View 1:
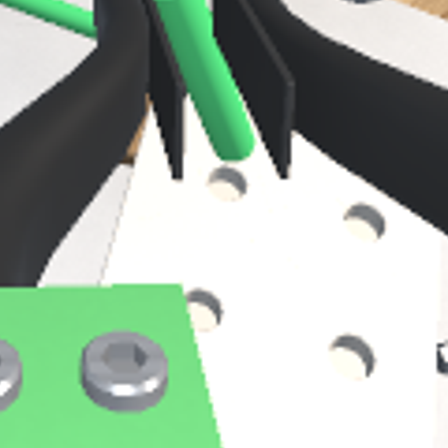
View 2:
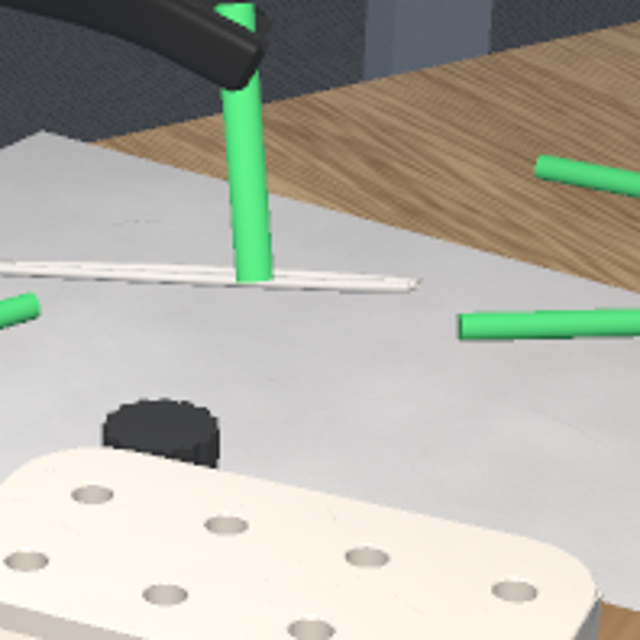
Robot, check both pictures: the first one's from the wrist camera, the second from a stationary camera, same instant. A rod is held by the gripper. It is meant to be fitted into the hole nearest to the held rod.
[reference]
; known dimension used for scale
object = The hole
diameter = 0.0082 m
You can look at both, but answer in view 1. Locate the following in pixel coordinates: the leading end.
(233, 142)
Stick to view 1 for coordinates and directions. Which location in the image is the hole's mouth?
(200, 309)
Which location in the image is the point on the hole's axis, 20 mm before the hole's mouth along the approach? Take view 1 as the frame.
(212, 260)
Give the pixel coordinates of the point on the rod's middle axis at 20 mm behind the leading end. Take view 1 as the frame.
(210, 85)
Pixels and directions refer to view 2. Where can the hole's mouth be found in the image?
(226, 524)
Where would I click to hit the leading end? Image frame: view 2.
(255, 280)
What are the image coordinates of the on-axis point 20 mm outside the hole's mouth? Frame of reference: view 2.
(228, 432)
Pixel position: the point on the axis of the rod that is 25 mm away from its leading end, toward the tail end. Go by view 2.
(244, 143)
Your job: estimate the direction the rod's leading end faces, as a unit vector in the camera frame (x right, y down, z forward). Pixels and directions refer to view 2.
[0.09, 0.98, 0.17]
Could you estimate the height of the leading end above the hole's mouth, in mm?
51.8
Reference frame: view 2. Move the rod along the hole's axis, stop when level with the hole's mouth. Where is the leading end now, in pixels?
(247, 525)
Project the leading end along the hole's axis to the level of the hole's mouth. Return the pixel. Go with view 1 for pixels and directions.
(197, 288)
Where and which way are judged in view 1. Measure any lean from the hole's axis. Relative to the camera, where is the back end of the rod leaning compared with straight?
Toward the camera
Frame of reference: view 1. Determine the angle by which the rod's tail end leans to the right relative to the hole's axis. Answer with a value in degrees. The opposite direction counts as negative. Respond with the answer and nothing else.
-15
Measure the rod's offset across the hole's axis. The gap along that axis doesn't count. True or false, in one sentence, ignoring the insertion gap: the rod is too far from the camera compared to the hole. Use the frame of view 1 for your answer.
True, it is too far from the camera.
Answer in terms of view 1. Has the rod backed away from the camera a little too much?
Yes
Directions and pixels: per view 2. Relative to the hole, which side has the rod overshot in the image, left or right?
Right
